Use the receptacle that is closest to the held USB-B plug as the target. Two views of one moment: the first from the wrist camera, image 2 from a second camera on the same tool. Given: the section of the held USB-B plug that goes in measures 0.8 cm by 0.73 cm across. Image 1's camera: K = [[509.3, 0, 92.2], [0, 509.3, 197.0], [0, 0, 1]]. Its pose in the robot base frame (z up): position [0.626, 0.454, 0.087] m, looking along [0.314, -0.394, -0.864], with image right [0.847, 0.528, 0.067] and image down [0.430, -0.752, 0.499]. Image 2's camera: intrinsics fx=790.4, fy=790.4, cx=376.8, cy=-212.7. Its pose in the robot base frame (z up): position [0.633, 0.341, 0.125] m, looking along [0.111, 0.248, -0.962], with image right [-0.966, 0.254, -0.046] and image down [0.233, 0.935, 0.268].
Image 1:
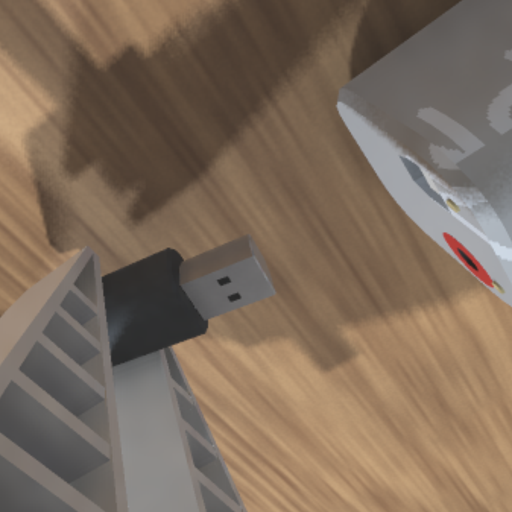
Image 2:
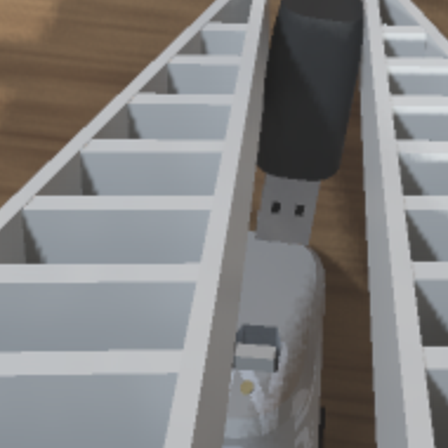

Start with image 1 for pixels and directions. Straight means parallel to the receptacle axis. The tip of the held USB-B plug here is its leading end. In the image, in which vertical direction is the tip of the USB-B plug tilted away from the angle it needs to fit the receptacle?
Down

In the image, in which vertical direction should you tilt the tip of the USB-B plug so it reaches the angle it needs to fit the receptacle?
Up

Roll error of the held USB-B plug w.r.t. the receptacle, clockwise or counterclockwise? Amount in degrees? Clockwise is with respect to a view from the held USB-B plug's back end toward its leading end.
counterclockwise, 6 degrees

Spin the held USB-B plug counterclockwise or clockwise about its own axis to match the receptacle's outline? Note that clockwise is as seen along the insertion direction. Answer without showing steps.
clockwise

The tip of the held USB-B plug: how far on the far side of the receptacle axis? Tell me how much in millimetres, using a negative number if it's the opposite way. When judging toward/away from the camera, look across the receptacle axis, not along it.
-3

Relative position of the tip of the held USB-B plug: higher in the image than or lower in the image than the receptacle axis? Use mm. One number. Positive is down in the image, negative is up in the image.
-3

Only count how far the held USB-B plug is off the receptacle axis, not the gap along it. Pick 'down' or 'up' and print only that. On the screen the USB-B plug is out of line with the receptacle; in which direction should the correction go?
down
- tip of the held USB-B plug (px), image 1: (261, 260)
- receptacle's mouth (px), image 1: (422, 180)
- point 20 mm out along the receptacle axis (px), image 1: (299, 258)
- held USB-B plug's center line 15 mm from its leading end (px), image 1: (173, 295)
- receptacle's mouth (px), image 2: (255, 347)
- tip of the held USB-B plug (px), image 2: (282, 226)
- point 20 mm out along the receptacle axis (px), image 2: (256, 247)
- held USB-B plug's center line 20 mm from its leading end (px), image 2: (304, 106)
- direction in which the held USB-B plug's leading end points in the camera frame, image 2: [-0.18, 0.98, 0.13]
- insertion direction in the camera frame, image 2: [-0.05, 0.96, 0.27]
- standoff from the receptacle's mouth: 24 mm
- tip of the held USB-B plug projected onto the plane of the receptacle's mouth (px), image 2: (279, 349)
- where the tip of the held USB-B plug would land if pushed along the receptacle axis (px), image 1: (412, 162)

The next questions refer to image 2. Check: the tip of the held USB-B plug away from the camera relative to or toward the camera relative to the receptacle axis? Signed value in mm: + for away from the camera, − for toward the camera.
-1

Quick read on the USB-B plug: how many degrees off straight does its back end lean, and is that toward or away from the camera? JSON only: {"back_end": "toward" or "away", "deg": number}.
{"back_end": "away", "deg": 7}

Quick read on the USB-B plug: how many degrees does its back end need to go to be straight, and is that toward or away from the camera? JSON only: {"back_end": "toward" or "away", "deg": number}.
{"back_end": "toward", "deg": 7}
